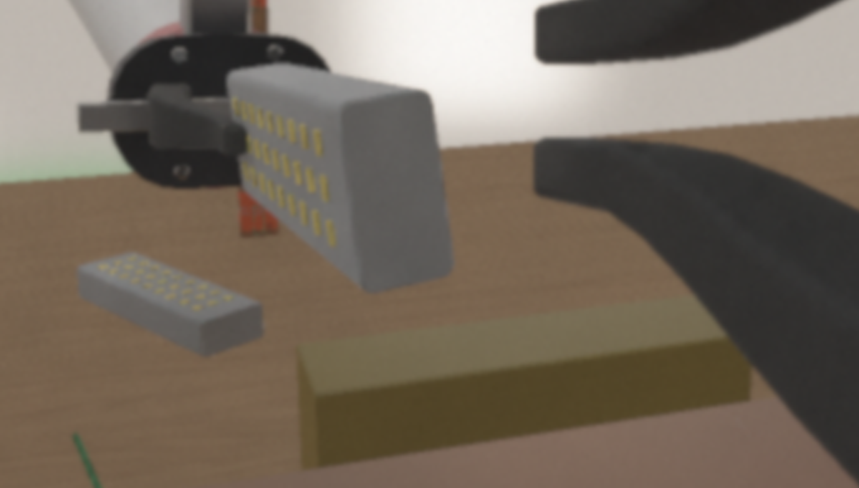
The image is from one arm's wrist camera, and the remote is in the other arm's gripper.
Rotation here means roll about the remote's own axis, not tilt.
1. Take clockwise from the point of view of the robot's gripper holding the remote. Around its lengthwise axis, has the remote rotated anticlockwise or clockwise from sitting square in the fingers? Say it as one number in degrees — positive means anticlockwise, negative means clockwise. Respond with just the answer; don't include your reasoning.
-7
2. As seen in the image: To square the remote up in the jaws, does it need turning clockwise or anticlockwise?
Clockwise
